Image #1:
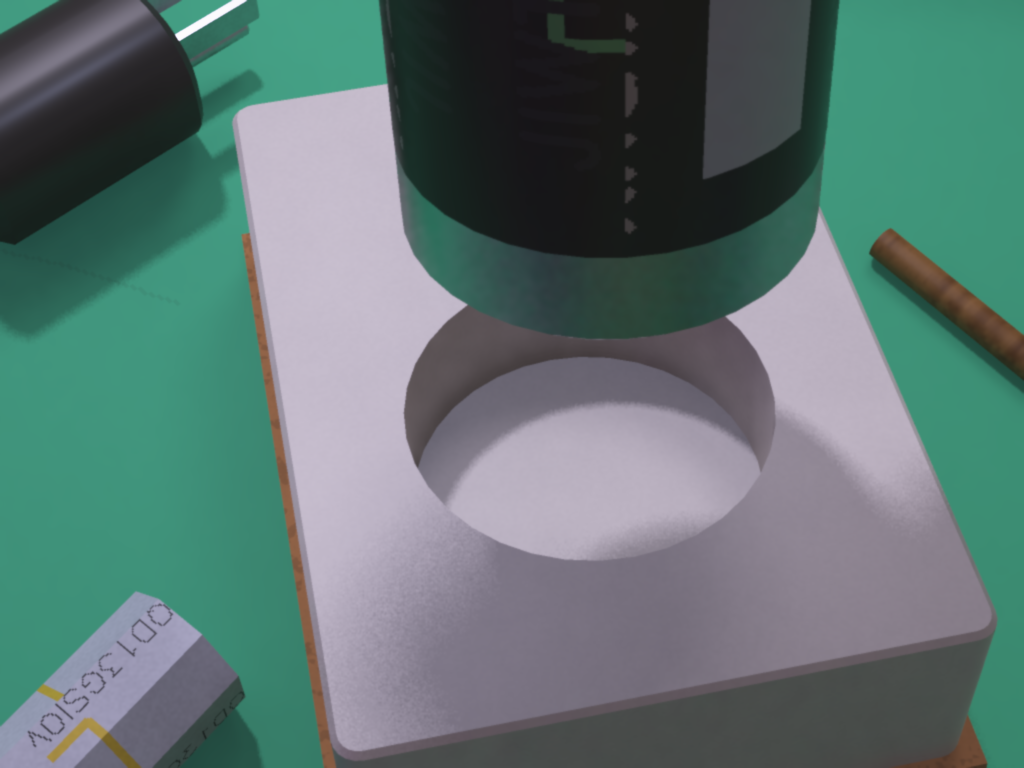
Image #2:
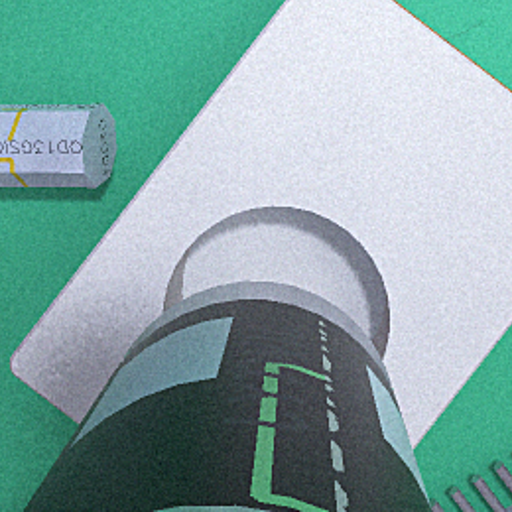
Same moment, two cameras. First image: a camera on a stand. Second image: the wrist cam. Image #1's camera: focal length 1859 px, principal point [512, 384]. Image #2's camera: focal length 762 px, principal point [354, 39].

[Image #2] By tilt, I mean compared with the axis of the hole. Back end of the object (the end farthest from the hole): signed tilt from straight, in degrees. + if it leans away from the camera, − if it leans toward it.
-6°
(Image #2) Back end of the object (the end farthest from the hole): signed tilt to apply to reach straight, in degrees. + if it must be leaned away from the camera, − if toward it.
6°
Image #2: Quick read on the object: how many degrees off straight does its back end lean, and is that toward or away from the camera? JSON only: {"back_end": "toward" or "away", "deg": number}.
{"back_end": "toward", "deg": 6}
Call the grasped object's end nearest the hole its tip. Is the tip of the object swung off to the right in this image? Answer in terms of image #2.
No.
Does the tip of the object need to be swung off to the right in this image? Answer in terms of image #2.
Yes.
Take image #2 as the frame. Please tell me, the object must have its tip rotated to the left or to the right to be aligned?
To the right.
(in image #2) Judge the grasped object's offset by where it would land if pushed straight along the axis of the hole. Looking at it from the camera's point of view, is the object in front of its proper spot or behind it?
behind
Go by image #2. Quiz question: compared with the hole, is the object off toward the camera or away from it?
Away from it
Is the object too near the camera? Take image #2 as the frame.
No
